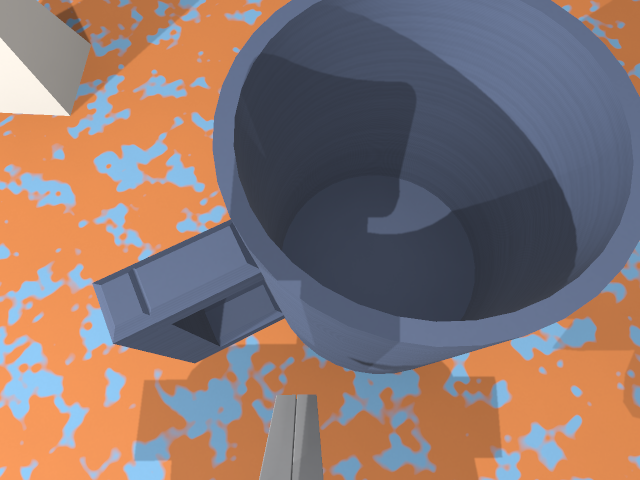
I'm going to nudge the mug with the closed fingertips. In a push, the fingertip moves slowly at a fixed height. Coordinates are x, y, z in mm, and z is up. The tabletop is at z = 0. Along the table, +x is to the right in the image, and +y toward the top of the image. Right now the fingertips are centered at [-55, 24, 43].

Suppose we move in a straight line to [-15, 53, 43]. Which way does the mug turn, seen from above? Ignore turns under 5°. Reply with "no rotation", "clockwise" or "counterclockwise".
counterclockwise

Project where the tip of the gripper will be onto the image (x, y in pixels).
[466, 289]

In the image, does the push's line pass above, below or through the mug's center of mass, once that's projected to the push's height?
Below it

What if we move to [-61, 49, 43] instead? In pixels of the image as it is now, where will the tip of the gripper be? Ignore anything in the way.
[277, 304]

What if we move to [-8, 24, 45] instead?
[518, 420]

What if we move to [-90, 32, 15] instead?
[181, 382]

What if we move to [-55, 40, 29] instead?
[301, 348]
